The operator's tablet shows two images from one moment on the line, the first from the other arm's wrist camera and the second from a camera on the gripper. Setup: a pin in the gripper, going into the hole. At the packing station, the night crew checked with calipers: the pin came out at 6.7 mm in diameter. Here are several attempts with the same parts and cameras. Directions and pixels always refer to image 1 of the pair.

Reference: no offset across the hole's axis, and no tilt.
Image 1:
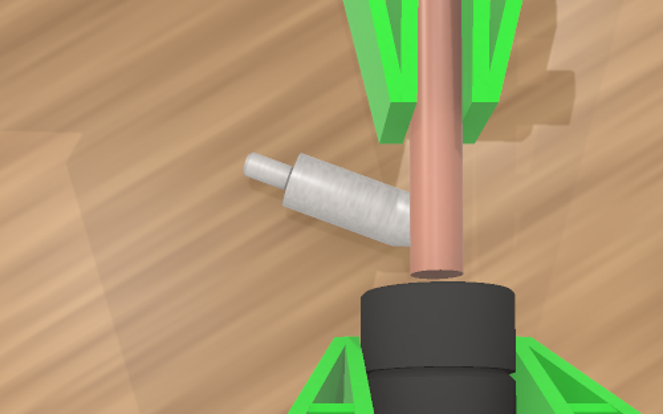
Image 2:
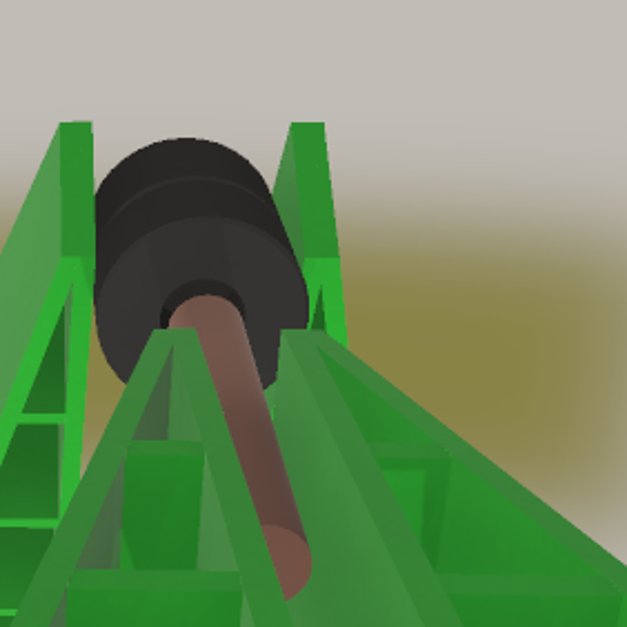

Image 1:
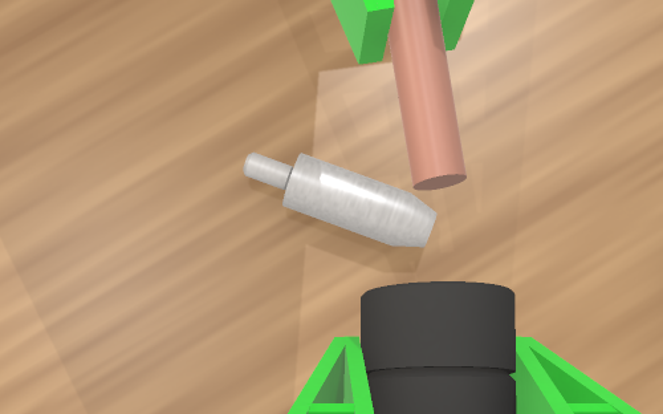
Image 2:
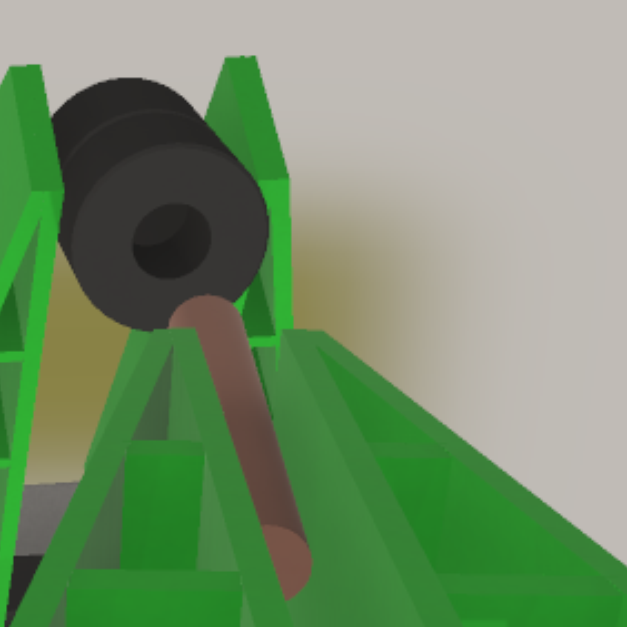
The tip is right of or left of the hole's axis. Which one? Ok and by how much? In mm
0 mm
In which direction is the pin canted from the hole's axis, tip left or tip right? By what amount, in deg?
Right, 9°
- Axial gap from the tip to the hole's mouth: 13 mm

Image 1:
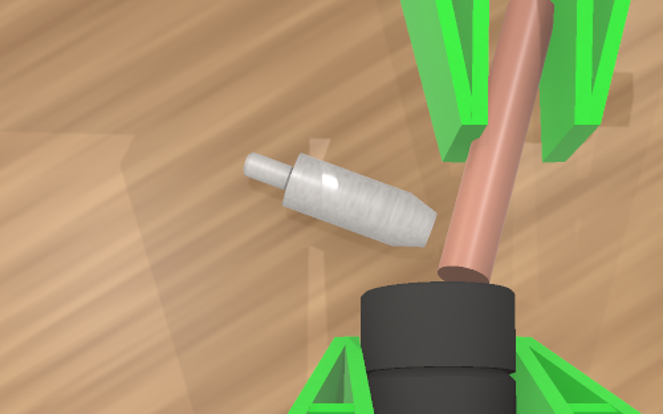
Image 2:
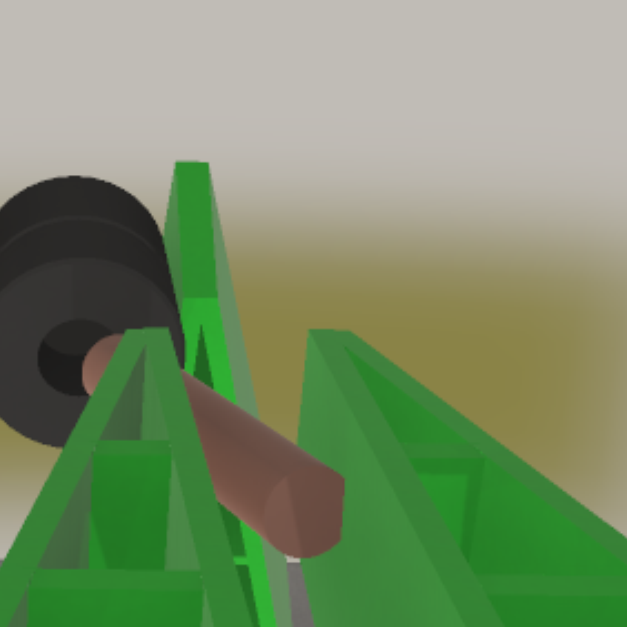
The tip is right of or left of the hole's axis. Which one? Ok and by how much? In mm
Right, 3 mm
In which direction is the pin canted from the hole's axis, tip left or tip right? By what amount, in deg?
Left, 14°
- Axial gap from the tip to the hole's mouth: 2 mm

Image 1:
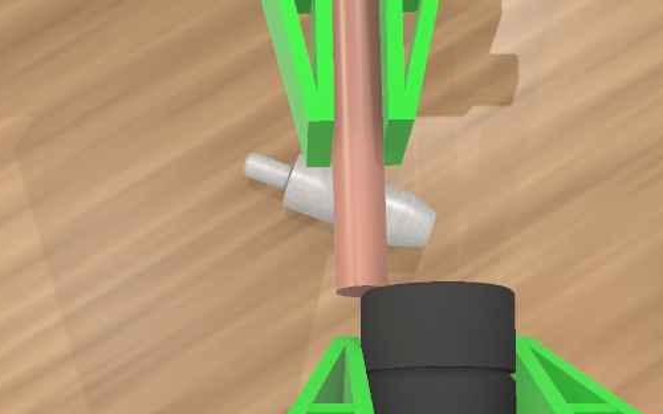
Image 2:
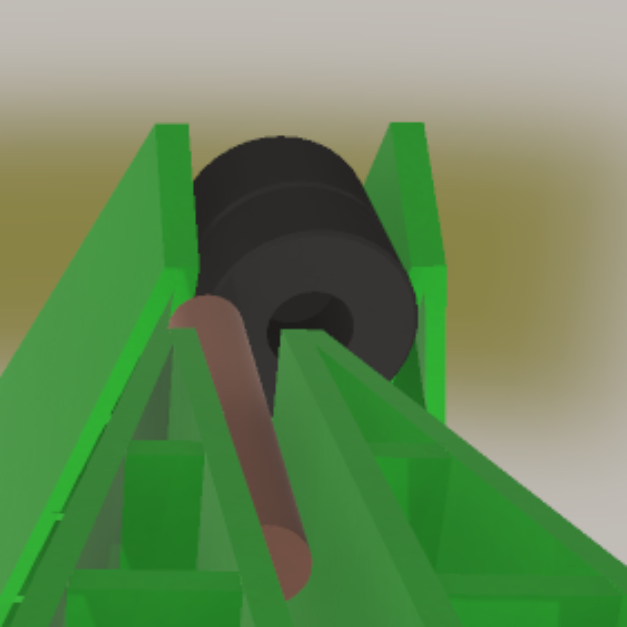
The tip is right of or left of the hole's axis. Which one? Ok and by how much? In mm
Left, 9 mm
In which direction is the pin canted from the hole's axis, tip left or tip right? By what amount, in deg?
Right, 2°
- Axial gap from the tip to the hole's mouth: 0 mm
